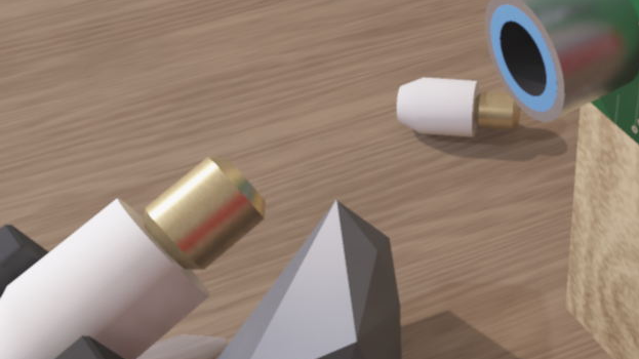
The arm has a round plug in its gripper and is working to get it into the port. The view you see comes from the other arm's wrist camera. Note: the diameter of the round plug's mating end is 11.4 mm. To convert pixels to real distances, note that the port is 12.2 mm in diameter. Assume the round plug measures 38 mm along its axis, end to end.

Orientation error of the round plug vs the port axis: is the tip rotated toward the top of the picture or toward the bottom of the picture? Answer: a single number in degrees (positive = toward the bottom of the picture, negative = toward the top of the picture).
-16
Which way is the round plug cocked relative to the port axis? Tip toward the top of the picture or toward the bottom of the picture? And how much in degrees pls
up, 16°
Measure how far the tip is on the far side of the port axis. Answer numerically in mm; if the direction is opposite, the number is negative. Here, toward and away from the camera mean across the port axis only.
+7.5
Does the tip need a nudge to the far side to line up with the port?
no
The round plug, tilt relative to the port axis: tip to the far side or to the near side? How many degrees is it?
near side, 7°
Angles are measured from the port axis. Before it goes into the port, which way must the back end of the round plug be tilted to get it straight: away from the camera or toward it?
The back end must be tilted 7° toward the camera.
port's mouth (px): [522, 59]
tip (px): [246, 180]
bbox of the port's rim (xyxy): [500, 20, 546, 96]
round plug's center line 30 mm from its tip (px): [66, 329]
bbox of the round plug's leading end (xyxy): [226, 158, 265, 201]
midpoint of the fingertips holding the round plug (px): [89, 312]
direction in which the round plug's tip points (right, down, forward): [0.71, -0.66, 0.24]
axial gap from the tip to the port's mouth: 43.4 mm
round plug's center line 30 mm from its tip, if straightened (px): [23, 279]
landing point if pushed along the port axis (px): [502, 65]
